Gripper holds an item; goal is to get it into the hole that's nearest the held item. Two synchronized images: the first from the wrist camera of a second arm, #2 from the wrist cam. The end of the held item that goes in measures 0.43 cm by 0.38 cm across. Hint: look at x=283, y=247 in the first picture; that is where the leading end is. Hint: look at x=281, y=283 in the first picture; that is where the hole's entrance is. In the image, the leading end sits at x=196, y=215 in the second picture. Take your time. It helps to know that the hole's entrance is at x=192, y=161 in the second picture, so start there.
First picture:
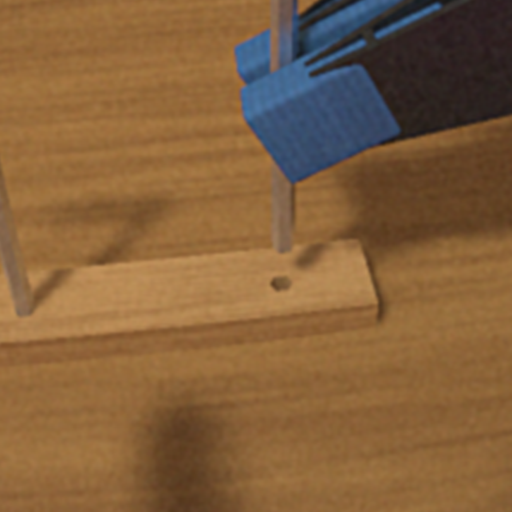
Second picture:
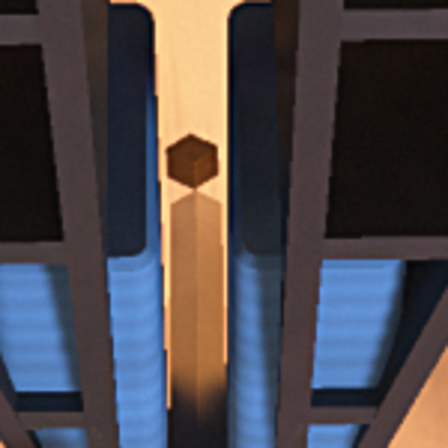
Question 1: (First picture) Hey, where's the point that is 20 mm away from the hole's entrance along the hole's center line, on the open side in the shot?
x=281, y=209

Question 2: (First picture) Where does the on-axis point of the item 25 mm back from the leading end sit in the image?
x=283, y=144

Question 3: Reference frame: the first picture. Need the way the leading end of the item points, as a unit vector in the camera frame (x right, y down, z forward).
[-0.01, 0.78, 0.62]

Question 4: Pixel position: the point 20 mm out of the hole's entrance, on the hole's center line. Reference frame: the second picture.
x=193, y=279

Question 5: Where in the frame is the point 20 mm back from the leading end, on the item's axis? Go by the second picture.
x=197, y=345

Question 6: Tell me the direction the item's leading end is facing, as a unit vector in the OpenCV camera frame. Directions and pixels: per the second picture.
[-0.01, -0.62, 0.79]

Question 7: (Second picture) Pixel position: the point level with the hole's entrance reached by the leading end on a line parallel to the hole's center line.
x=195, y=156

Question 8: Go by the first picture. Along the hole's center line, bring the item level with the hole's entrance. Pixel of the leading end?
x=283, y=284

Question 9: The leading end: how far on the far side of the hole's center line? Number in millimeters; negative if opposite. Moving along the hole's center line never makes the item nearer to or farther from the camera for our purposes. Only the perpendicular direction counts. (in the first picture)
-0.2

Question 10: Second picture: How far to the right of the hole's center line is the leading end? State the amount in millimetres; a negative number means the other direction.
0.3
